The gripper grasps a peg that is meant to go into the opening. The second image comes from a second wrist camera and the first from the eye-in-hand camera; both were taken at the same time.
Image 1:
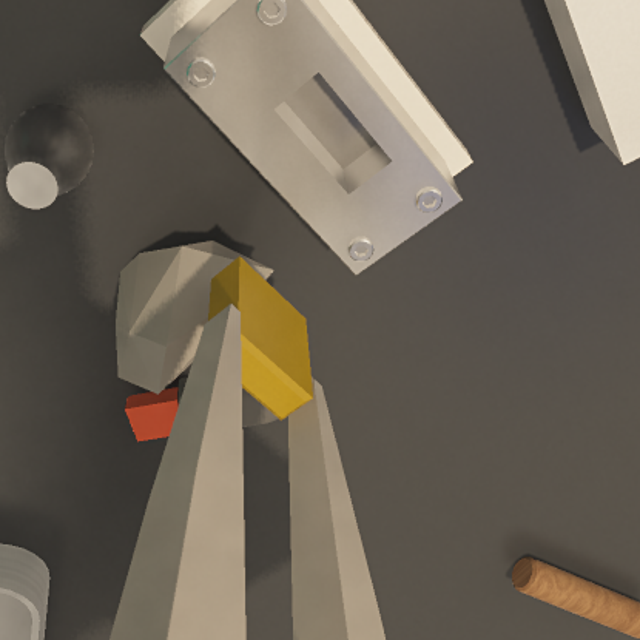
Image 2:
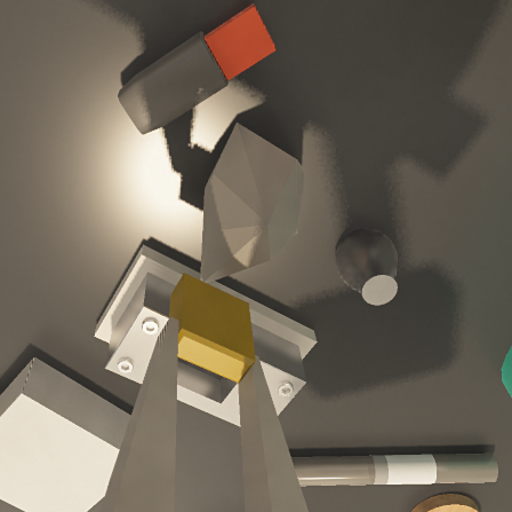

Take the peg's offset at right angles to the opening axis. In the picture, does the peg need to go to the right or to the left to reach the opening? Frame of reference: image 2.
It needs to go to the left.
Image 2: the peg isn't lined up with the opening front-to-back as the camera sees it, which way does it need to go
back, away from the camera
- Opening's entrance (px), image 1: (334, 135)
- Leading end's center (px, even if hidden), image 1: (259, 296)
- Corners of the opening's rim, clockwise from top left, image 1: (273, 109), (318, 71), (392, 161), (348, 194)
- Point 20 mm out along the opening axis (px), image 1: (342, 175)
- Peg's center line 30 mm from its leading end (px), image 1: (260, 376)
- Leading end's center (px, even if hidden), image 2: (209, 296)
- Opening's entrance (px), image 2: (198, 379)
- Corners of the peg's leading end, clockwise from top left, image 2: (185, 275), (243, 302), (232, 317), (176, 291)
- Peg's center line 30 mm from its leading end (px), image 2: (211, 355)
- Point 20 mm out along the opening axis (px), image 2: (198, 417)
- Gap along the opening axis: 8 mm
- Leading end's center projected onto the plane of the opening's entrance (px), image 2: (209, 284)
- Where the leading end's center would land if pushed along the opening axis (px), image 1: (258, 279)
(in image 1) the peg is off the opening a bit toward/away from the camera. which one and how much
away, 33 mm
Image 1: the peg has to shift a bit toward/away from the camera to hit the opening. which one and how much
toward, 33 mm
